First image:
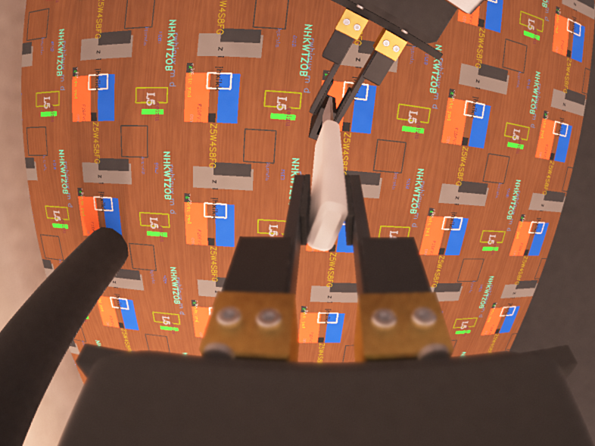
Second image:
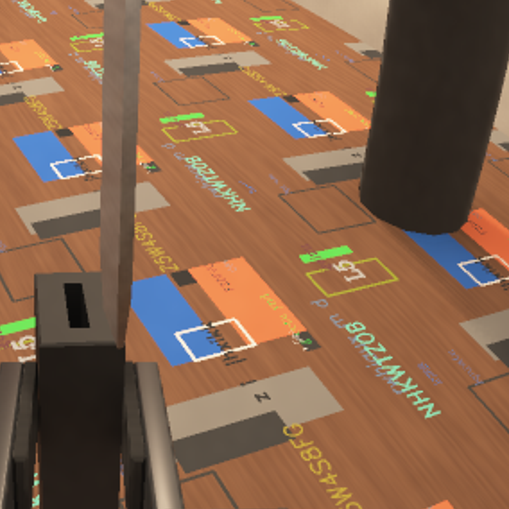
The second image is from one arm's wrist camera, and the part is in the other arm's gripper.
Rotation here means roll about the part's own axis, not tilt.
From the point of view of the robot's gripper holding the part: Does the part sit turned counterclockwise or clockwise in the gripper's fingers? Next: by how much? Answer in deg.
Clockwise, 20 degrees
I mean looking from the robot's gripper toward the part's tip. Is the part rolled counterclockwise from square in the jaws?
No
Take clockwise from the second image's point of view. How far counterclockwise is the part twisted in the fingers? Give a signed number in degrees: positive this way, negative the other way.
-20
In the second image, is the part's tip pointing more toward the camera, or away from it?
Away
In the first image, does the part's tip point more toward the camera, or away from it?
Away
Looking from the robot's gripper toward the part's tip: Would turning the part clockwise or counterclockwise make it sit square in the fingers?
Counterclockwise
